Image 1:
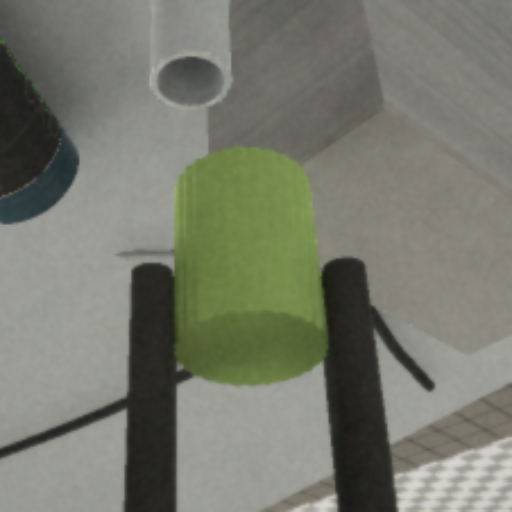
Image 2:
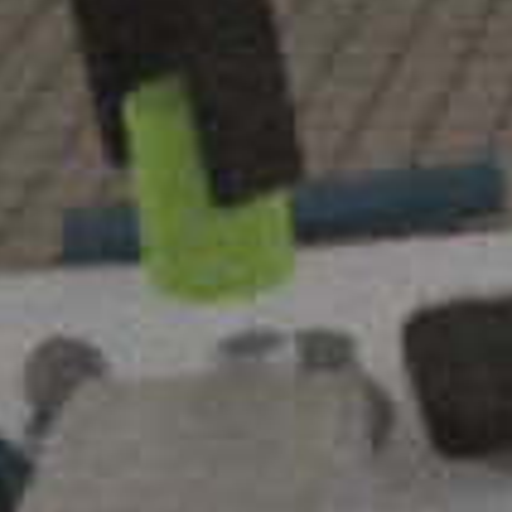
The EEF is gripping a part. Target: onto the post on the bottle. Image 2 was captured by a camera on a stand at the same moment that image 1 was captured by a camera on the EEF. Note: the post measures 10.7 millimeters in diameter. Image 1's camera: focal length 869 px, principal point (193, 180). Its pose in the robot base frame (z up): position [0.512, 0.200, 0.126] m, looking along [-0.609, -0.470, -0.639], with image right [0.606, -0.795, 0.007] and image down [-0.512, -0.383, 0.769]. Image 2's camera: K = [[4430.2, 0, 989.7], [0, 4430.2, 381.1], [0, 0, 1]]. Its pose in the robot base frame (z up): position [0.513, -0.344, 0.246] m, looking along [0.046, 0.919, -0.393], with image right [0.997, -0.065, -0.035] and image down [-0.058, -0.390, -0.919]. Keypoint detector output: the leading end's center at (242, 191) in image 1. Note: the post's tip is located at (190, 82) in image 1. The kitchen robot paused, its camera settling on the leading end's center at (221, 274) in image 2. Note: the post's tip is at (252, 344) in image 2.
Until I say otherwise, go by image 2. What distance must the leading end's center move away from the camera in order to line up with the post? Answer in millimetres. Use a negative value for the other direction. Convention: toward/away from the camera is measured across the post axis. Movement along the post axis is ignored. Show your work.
Image 2: leading end at (221, 274), post at (252, 344)
Image 1: leading end at (242, 191), post at (190, 82)
Let g be the gap along the axis, d the offset away from image 2's camera, and s the offset to the right in image 2
s ≈ -2.7 mm
In image 2 it looks 8.5 mm out along the axis: 0.93 g + 0.37 d = 8.5
In image 1 it looks 6.4 mm across the axis (right is positive): -0.87 d + 0.5 s = 6.4
Solving: g = 12.7 mm, d = -8.9 mm
So: +8.9
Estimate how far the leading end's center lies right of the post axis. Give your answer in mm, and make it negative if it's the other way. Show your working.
Leading end at (221, 274), post at (252, 344)
Gap along the axis ≈ 12.8 mm
Pushed straight on, it lands at (232, 375)
Its miss has a component of 23.3 px left
Scale that way ≈ 8.51 px/mm
Offset = 23.3 / 8.51 = 2.7 mm
So: -2.7
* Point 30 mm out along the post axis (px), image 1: (192, 276)
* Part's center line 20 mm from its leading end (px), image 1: (250, 331)
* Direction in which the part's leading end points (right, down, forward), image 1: [-0.01, -0.77, 0.64]
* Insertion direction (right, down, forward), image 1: [-0.01, -0.77, 0.64]
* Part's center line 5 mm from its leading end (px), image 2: (216, 235)
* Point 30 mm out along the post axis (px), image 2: (226, 108)
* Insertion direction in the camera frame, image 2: [0.04, 0.92, 0.39]
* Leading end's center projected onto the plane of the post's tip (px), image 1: (238, 118)
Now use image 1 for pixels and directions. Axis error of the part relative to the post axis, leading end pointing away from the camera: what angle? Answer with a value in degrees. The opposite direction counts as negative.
0
